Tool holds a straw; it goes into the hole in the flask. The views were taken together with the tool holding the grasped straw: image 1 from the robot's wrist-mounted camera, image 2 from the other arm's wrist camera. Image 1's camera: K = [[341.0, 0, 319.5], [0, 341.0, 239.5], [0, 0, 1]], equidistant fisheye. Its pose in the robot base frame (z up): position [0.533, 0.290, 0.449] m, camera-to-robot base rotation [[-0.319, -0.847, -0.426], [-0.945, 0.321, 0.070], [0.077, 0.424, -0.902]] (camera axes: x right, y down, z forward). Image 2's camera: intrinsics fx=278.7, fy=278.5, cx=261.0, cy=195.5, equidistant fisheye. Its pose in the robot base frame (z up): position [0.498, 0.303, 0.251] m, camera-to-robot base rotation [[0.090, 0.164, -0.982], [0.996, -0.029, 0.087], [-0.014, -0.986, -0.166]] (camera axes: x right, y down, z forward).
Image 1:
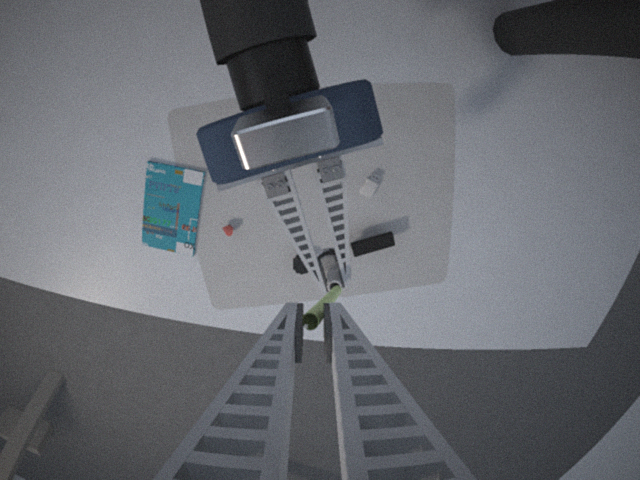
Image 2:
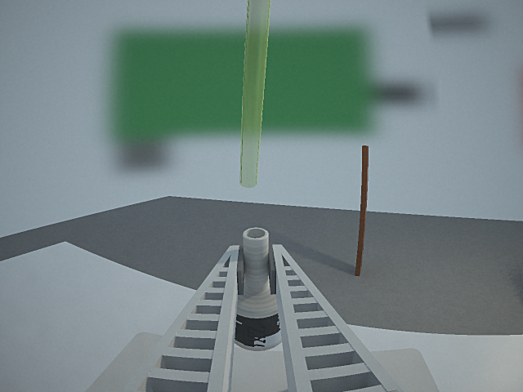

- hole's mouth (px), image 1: (334, 287)
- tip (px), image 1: (337, 290)
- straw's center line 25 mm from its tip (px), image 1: (334, 293)
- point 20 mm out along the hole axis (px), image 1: (336, 296)
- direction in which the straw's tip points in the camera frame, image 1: [0.13, 0.06, 0.99]
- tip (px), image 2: (248, 182)
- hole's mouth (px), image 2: (255, 233)
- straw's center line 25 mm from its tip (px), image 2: (251, 124)
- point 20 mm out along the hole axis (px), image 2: (254, 192)
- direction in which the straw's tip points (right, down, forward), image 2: [-0.07, 0.77, 0.64]
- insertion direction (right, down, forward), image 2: [0.01, 0.93, 0.38]
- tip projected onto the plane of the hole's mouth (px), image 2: (250, 242)
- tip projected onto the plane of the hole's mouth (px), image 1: (335, 277)
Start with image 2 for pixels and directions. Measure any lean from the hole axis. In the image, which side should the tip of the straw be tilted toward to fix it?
Right
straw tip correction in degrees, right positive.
4
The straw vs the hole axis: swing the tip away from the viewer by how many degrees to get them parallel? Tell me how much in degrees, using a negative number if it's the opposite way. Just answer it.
-18
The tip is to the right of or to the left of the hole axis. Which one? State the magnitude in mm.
2.5 mm left
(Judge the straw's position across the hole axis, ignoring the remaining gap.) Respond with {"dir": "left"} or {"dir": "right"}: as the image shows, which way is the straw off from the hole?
{"dir": "left"}
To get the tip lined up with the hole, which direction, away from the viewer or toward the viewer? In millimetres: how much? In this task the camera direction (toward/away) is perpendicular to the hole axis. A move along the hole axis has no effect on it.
7.9 mm away
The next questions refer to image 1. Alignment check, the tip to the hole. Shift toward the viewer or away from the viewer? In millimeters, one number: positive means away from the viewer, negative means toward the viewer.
+8.1
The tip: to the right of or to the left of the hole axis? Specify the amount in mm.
1.7 mm right
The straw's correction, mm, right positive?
-1.7 mm
